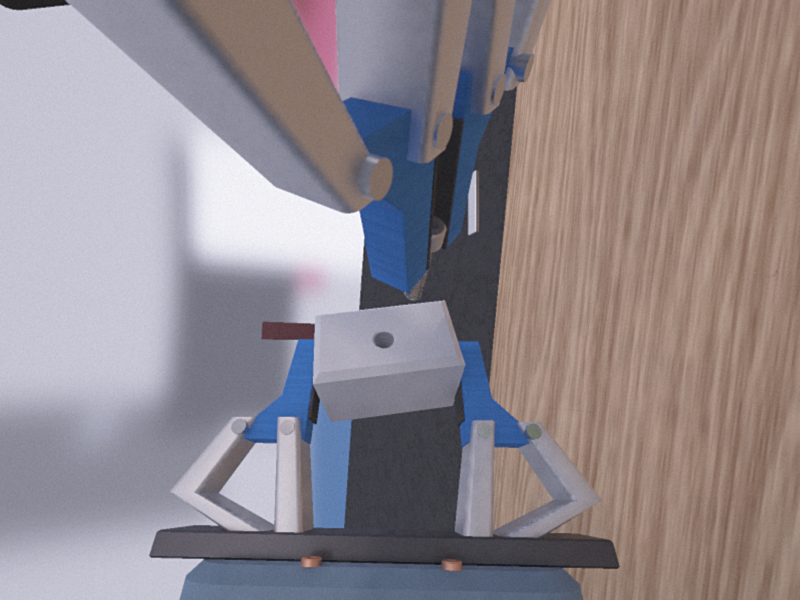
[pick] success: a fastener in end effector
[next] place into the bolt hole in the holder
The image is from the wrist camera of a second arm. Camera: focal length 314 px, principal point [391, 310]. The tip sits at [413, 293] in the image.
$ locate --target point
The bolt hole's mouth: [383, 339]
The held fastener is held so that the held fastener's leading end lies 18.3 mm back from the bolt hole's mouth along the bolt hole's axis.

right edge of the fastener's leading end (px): [421, 294]
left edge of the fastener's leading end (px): [404, 293]
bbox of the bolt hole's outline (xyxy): [373, 330, 394, 347]
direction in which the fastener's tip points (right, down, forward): [-0.09, 0.58, 0.81]
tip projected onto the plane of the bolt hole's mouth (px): [411, 332]
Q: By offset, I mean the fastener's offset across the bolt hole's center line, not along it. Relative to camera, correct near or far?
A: Near
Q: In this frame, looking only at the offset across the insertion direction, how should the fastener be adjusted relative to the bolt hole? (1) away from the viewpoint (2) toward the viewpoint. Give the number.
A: 2
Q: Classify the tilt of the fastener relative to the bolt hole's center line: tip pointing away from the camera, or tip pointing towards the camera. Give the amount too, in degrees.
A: 4° away
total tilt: 8°
